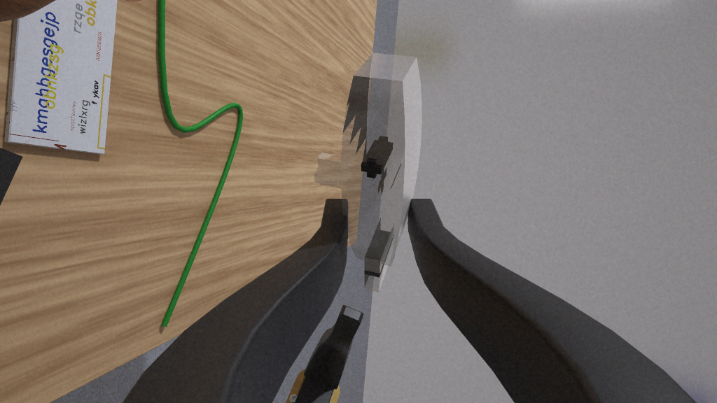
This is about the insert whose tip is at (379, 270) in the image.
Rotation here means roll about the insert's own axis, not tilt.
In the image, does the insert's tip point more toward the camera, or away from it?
away
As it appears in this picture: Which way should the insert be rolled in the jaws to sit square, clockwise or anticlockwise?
anticlockwise
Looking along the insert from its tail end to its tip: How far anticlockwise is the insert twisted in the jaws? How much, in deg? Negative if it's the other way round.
-18
